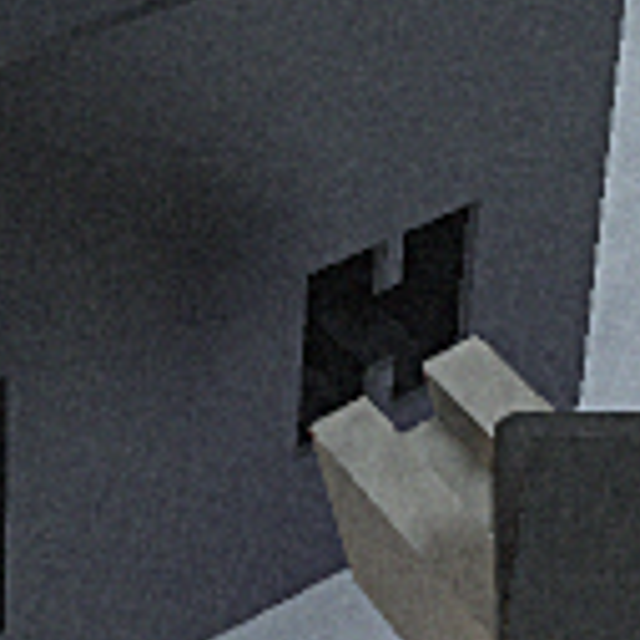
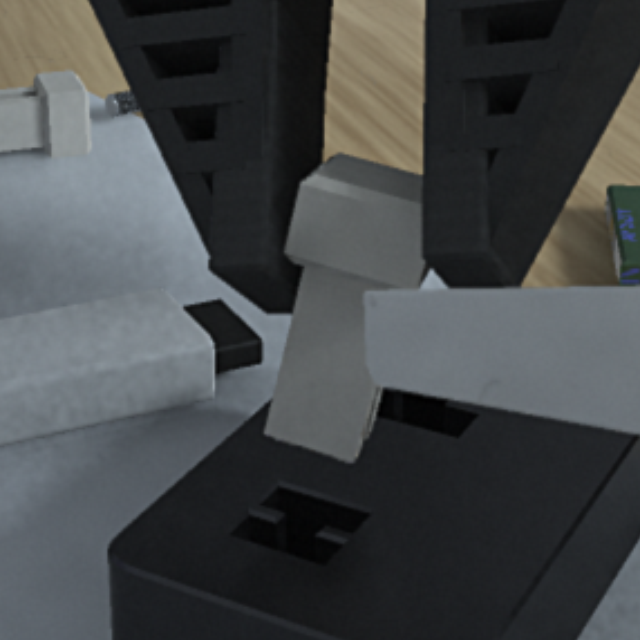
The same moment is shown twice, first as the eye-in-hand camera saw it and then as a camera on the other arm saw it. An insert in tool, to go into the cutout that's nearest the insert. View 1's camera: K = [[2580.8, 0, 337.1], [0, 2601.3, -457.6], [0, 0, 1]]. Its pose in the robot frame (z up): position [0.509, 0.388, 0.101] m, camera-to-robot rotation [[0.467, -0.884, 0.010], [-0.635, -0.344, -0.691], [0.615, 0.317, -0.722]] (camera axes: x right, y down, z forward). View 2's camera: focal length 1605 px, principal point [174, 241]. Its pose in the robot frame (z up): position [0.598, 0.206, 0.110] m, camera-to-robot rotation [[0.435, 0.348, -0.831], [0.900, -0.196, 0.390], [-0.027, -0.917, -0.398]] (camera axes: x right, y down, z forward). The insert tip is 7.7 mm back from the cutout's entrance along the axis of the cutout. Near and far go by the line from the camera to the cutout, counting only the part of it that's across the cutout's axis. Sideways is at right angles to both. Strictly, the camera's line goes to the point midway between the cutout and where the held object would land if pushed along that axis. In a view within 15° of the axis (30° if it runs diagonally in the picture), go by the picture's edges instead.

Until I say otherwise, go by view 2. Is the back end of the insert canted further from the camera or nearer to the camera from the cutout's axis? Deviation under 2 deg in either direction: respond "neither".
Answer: Further
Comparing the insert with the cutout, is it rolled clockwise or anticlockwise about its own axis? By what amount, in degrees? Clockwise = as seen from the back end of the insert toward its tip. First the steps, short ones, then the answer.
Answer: Across its tip, its midline runs from [274, 420] to [362, 448]
Matched to the cutout, that would run from [278, 417] to [358, 452]
So it's rolled about 14° anticlockwise
So: Anticlockwise, 14 deg
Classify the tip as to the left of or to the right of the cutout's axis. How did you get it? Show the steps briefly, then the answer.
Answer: Tip at [318, 434], cutout at [300, 521]
Gap along the axis ≈ 7.7 mm
Pushed straight in, it lands at [317, 498]
Its miss has a component of 17.2 px to the right
Scale that way ≈ 9.55 px/mm
Offset = 17.2 / 9.55 = 1.8 mm
So: Right
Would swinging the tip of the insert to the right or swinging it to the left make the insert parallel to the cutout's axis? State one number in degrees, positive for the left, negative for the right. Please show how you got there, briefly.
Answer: Tip at [318, 434]
20 mm back along its center line: [363, 256]
If it were straight, that would be at [319, 259]
The difference has a component of 43.5 px to the right
At about 10.05 px/mm, that's 43.5 / 10.05 = 4.3 mm
Its back end leans asin(4.3 / 20) = 12° that way, so its tip points to the left
So: -12
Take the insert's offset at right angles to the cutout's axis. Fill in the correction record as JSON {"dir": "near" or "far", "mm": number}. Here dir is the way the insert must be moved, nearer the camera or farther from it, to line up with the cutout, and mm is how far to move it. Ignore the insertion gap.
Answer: {"dir": "near", "mm": 4.5}
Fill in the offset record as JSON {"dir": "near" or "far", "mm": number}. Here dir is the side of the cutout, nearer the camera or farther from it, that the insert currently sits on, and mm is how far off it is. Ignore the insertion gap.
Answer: {"dir": "far", "mm": 4.5}
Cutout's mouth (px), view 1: [388, 328]
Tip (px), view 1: [411, 454]
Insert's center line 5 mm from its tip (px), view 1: [460, 508]
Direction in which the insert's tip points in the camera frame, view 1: [-0.45, -0.21, 0.87]
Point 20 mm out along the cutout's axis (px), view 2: [301, 349]
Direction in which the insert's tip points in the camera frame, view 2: [-0.20, 0.93, 0.30]
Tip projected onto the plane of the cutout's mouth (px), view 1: [317, 369]
